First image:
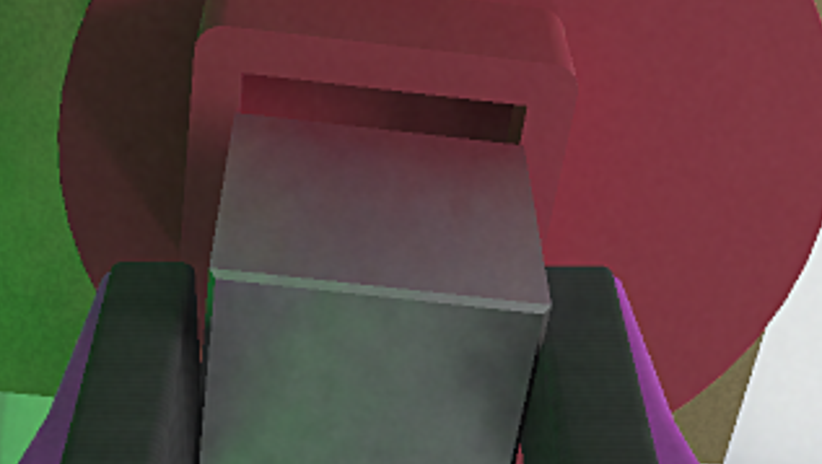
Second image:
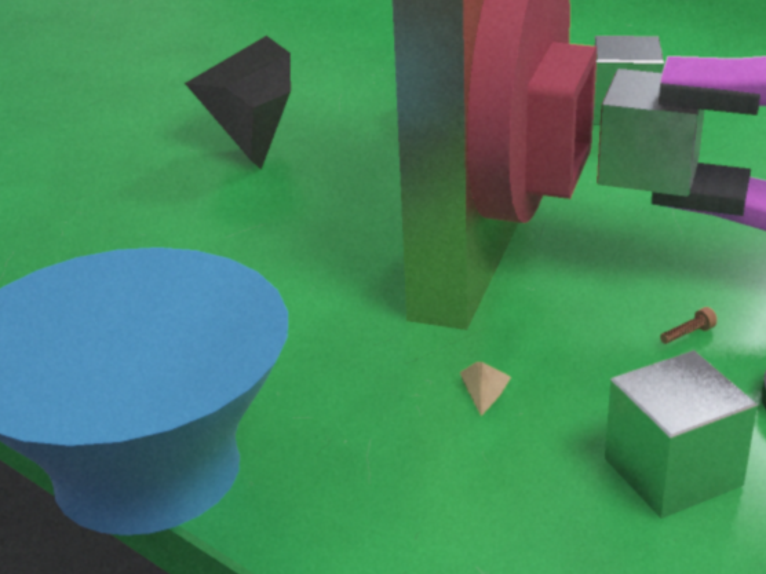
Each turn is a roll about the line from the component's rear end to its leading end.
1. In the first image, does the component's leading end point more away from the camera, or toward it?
Away

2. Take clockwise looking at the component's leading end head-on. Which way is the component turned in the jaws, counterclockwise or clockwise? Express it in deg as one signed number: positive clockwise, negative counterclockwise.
-7

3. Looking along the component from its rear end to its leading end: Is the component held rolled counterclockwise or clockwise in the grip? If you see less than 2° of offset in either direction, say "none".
Clockwise
